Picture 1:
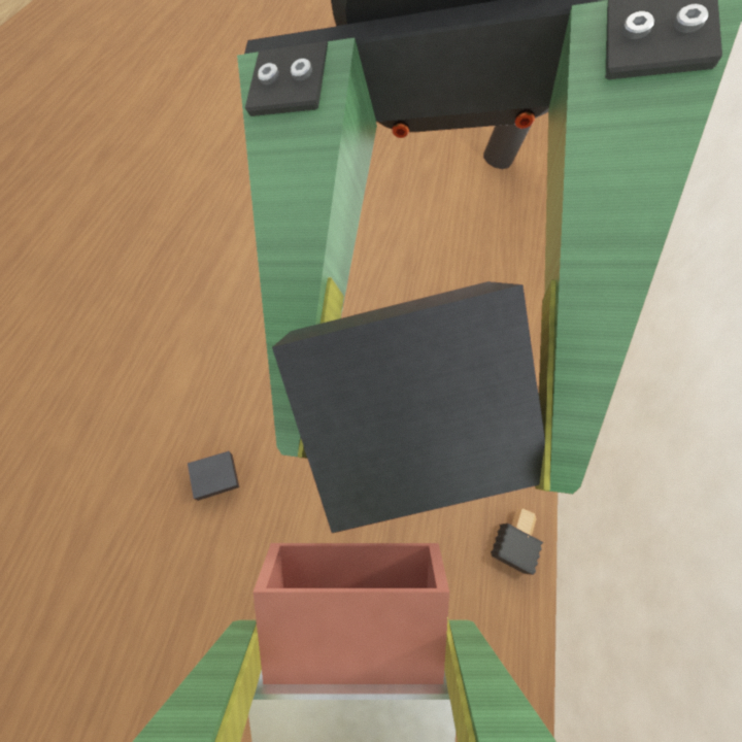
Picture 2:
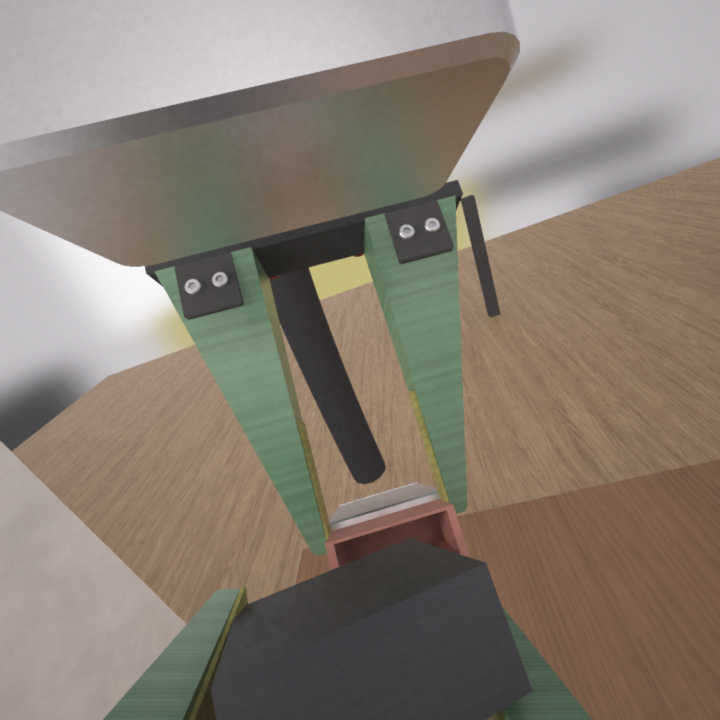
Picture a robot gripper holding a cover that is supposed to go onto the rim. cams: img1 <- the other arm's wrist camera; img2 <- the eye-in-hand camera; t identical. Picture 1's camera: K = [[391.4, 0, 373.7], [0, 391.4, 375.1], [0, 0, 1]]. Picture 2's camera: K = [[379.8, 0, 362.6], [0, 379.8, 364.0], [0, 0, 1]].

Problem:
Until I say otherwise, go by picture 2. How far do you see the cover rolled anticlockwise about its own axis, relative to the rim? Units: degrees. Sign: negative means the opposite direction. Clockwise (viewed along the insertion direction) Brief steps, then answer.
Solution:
Across its leading end, its midline runs from x=246, y=654 to x=421, y=576
Matched to the rim, that would run from x=245, y=650 to x=422, y=579
So it's rolled about 2° anticlockwise
Answer: +2
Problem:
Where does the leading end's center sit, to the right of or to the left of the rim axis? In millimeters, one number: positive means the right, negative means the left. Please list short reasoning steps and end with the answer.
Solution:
Leading end at x=340, y=612, rim at x=396, y=549
Gap along the axis ≈ 13.8 mm
Pushed straight on, it lands at x=344, y=592
Its miss has a component of 52.3 px to the left
Scale that way ≈ 4.09 px/mm
Offset = 52.3 / 4.09 = 12.8 mm
Answer: -12.8
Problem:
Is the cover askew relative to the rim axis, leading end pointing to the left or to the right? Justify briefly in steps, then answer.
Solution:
Leading end at x=340, y=612
30 mm back along its center line: x=376, y=677
If it were straight, that would be at x=323, y=694
The difference has a component of 52.8 px to the right
At about 7.56 px/mm, that's 52.8 / 7.56 = 7.0 mm
Its tail end leans asin(7.0 / 30) = 13° that way, so its leading end points to the left
Answer: Left
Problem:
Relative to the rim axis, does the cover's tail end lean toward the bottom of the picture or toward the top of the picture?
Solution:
Up
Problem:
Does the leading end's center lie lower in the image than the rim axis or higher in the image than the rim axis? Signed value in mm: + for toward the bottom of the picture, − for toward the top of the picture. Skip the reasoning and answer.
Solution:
+9.5
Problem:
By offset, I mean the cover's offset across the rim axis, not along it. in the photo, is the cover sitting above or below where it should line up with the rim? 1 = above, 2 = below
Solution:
2
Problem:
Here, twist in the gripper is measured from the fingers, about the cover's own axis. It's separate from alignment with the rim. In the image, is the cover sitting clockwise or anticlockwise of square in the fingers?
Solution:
anticlockwise
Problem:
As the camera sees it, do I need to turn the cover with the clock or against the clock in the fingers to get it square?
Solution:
with
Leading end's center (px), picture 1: x=431, y=483
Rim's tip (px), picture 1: x=353, y=565
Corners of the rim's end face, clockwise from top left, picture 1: x=270, y=543, x=438, y=543, x=449, y=592, x=253, y=592
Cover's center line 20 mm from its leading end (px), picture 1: x=409, y=386
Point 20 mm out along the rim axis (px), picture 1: x=351, y=469
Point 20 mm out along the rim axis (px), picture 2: x=403, y=569
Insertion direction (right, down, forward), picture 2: [0.02, 0.27, 0.96]
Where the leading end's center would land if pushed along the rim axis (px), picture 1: x=429, y=544
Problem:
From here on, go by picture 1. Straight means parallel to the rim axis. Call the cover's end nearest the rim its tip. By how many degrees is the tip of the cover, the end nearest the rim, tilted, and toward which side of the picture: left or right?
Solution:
14° to the right
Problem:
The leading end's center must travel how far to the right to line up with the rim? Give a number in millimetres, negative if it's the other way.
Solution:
-14.5
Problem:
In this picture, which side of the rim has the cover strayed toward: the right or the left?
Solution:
It has strayed toward the right.
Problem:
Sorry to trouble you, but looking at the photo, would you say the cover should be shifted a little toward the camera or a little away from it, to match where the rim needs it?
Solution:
toward
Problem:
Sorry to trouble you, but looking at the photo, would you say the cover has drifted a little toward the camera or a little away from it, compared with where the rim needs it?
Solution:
away
